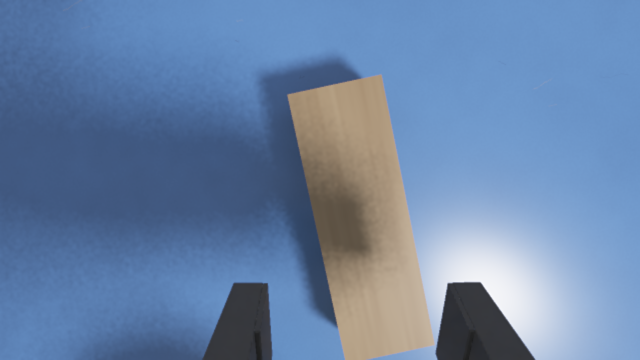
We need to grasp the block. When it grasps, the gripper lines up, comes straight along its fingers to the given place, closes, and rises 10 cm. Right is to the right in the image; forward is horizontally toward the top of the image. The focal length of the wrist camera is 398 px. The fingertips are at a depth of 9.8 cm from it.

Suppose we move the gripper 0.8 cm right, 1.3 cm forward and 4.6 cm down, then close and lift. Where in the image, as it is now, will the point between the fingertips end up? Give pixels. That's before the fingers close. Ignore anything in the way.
(365, 229)

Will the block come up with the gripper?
Yes

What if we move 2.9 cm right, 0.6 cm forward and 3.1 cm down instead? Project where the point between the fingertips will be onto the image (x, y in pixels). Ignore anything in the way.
(436, 261)
